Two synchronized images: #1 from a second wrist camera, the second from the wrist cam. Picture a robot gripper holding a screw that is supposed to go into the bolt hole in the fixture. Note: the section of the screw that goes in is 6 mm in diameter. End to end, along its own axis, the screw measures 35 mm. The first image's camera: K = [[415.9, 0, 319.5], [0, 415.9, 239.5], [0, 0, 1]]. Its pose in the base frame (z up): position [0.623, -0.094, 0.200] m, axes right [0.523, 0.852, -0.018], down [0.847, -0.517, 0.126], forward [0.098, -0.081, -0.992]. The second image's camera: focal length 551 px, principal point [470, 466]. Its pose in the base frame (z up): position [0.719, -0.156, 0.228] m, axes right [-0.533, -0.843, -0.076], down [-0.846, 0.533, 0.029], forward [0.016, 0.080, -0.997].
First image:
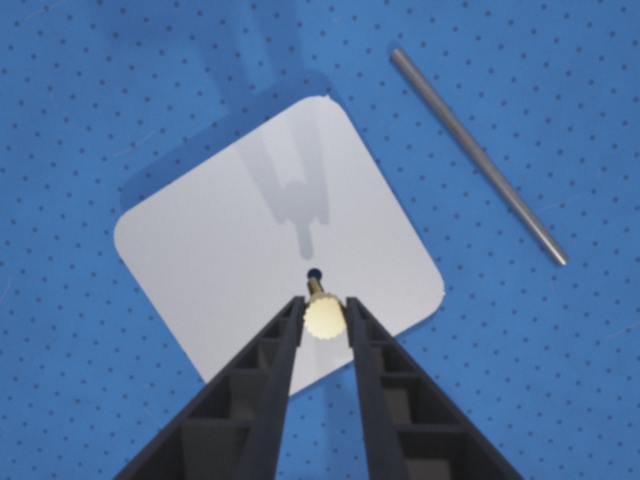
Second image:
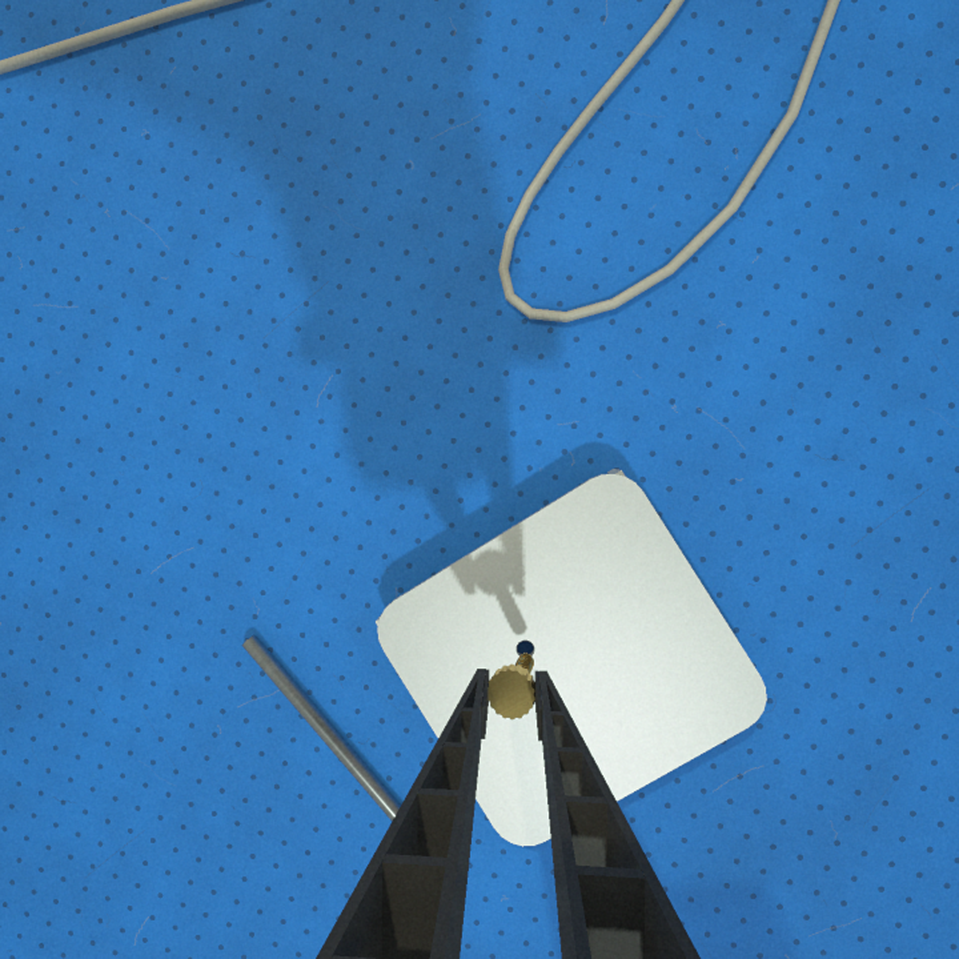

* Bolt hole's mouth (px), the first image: [314, 275]
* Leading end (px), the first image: [313, 284]
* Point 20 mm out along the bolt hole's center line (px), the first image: [313, 286]
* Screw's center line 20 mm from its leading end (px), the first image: [320, 302]
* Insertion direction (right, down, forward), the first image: [0.02, -0.13, 0.99]
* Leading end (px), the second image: [526, 661]
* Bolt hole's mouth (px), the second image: [525, 649]
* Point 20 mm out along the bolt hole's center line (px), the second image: [526, 670]
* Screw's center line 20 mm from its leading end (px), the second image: [517, 679]
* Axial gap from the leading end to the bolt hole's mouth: 13.6 mm
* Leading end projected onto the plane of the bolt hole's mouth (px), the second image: [525, 647]
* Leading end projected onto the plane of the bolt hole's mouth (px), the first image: [314, 276]
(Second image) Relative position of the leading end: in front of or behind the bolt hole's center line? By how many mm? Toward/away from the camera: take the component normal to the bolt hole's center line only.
0.6 mm in front
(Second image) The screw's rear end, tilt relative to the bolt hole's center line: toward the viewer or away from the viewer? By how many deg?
6 degrees toward
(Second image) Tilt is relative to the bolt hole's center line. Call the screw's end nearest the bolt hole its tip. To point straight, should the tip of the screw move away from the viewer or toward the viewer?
toward
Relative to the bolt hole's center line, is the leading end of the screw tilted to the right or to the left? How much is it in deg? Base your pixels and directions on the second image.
9 degrees right
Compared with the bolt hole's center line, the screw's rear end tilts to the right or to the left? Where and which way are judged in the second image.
Left
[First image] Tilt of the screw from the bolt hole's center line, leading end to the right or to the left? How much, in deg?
9 degrees left
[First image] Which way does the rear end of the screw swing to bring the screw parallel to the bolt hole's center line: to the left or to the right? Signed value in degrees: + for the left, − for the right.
9
